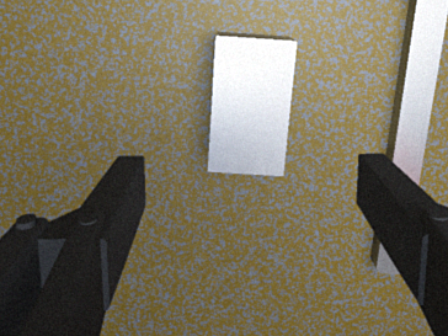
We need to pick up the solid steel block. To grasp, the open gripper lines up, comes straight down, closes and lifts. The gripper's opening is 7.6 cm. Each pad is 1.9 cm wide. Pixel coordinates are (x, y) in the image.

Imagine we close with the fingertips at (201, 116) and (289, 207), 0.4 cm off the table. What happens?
A finger hits the solid steel block on the way in.
